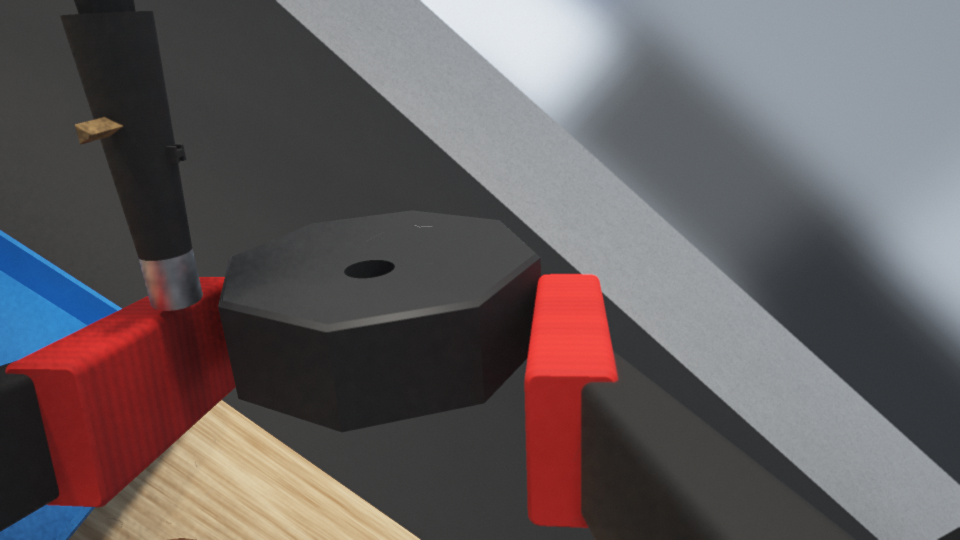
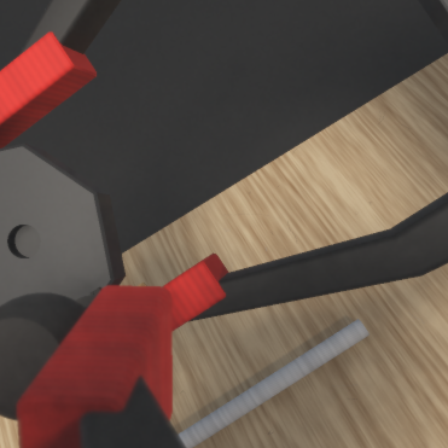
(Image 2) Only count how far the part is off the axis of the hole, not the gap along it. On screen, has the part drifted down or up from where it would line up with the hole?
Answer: Down
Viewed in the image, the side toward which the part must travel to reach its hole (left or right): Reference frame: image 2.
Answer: Left
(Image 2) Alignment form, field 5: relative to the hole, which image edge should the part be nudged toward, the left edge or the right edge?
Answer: Left edge
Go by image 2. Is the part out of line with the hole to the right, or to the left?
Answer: right
